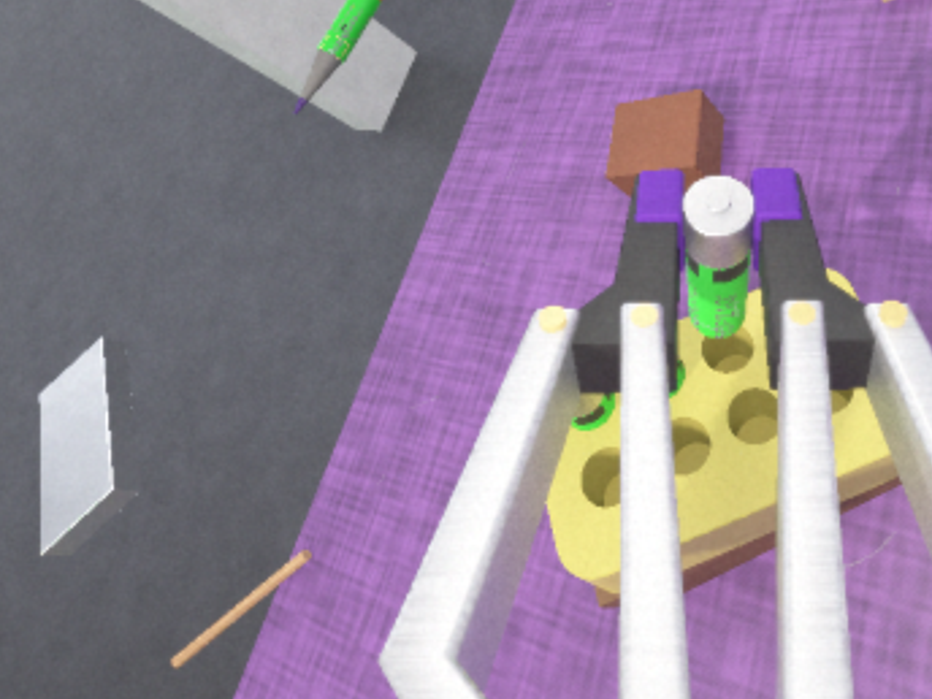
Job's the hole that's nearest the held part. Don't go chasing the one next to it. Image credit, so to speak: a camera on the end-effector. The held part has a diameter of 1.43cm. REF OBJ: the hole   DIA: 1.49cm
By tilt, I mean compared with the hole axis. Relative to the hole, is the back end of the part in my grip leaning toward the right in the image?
Yes
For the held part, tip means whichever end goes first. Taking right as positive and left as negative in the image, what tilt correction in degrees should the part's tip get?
7°
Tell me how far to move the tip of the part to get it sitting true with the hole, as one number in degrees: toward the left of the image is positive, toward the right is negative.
-7°
